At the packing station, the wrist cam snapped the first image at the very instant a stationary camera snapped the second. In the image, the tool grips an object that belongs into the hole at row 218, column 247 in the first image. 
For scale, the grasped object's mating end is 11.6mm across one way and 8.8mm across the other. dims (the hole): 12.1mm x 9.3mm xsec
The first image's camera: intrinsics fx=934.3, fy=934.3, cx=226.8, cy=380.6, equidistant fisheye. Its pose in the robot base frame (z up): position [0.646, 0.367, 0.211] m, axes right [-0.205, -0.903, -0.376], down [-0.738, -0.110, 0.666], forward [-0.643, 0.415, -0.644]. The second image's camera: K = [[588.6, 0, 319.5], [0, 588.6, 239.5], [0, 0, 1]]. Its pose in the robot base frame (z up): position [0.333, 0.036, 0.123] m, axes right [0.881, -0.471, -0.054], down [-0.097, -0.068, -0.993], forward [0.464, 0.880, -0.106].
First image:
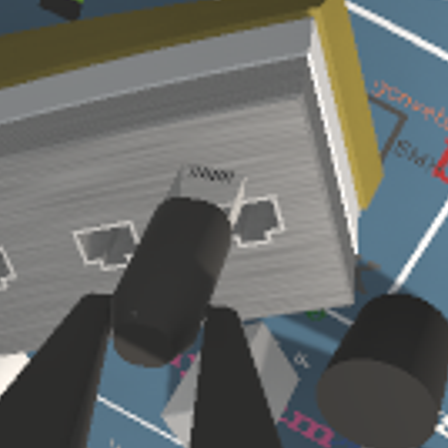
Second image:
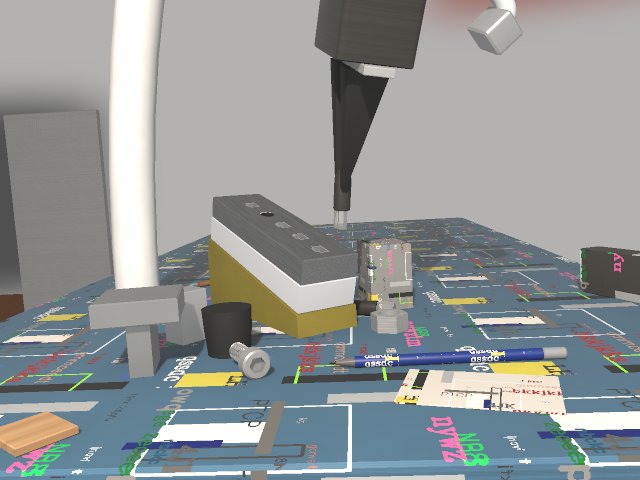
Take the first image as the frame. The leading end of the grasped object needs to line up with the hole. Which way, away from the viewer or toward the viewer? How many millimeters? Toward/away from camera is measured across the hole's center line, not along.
Away, 15.6 mm
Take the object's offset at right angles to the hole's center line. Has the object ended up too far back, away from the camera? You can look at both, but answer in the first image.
No
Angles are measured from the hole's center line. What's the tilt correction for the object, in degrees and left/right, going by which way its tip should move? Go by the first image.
5° left
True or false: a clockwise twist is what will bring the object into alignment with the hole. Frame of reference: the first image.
False
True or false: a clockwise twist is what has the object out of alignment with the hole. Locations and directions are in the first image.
True
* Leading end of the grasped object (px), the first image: (212, 183)
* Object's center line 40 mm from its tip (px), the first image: (152, 321)
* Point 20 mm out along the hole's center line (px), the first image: (236, 273)
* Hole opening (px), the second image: (320, 249)
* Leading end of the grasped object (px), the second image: (340, 227)
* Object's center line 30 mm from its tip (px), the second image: (342, 190)
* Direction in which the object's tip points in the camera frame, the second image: [-0.03, 0.97, 0.26]
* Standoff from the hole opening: 16.1 mm
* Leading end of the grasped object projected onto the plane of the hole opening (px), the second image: (338, 246)
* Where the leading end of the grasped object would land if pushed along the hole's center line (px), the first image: (224, 143)
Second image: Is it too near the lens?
No
